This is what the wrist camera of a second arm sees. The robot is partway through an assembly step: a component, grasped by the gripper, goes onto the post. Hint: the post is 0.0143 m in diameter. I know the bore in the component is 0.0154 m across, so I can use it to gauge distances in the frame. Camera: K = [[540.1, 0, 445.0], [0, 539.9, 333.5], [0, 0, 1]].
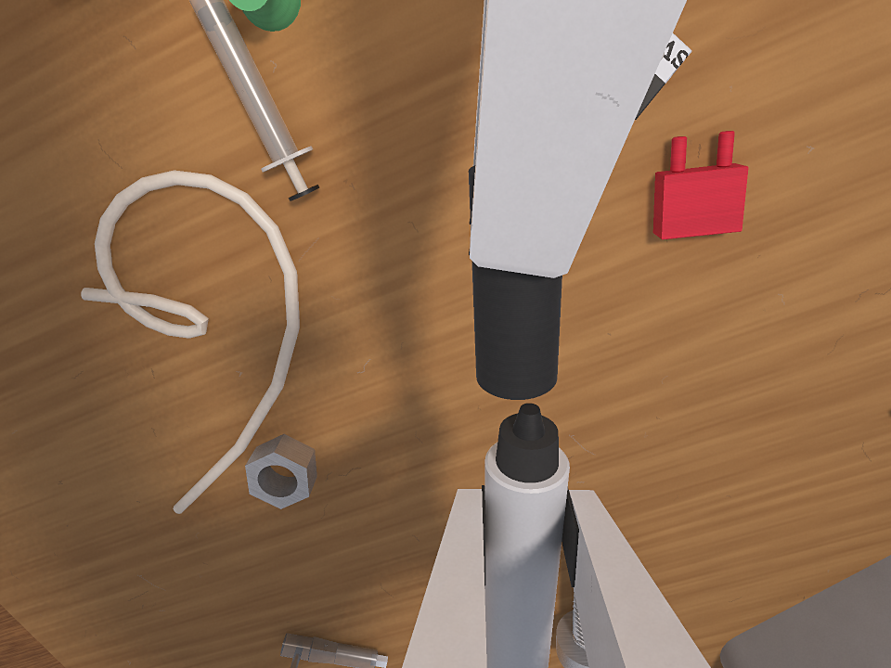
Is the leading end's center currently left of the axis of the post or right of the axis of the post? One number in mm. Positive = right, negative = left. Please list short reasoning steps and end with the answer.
Leading end at [516, 377], post at [529, 408]
Gap along the axis ≈ 5.9 mm
Pushed straight on, it lands at [515, 399]
Its miss has a component of 14.9 px left
Scale that way ≈ 4.63 px/mm
Offset = 14.9 / 4.63 = 3.2 mm
=> -3.2
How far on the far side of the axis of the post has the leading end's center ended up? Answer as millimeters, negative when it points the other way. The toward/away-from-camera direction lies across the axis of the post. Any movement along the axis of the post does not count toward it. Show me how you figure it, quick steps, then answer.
Leading end at [516, 377], post at [529, 408]
Gap along the axis ≈ 5.9 mm
Pushed straight on, it lands at [515, 399]
Its miss has a component of 8.3 px away from the camera
Scale that way ≈ 2.72 px/mm
Offset = 8.3 / 2.72 = 3.1 mm
=> 3.1
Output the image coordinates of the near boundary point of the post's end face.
[529, 415]
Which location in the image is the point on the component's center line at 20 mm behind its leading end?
[516, 292]
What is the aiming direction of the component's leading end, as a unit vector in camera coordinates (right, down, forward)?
[0.06, 0.87, 0.48]
